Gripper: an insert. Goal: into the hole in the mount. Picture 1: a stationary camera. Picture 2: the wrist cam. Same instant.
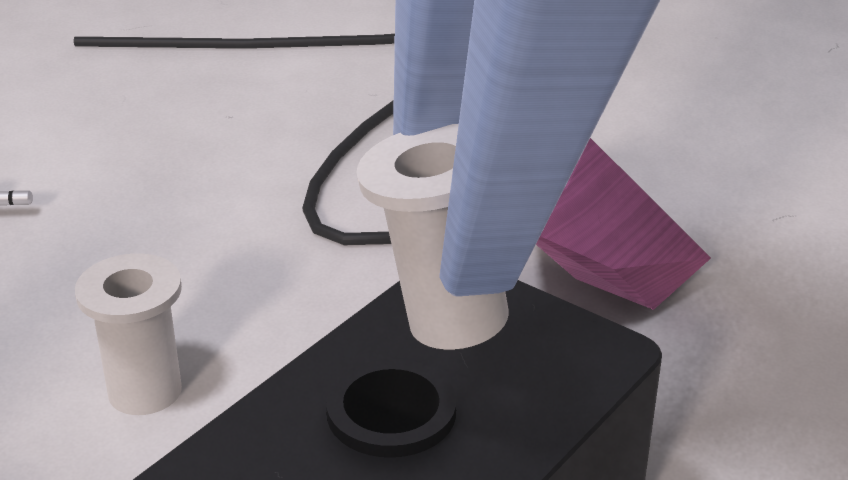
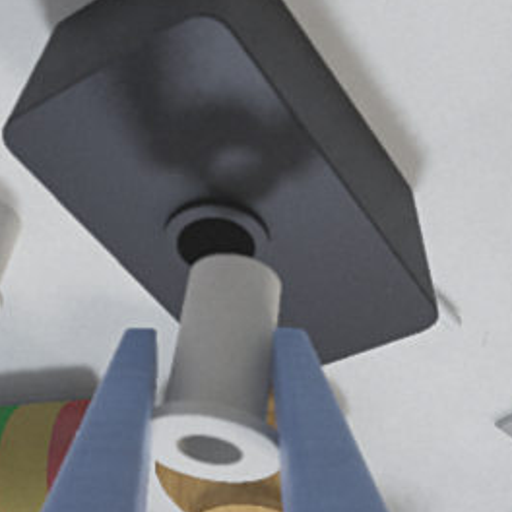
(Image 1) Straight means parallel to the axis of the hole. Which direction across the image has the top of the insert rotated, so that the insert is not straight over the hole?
Left
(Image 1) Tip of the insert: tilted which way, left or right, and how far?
10° to the right
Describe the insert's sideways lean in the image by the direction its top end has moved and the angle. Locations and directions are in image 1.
Left, 10°
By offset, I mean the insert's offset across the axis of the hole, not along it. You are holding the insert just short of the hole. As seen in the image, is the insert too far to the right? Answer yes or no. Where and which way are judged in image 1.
Yes
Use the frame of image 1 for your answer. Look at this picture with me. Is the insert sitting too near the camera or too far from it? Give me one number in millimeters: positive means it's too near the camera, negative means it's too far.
+1.2 mm
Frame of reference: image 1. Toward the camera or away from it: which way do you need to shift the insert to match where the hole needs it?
Away
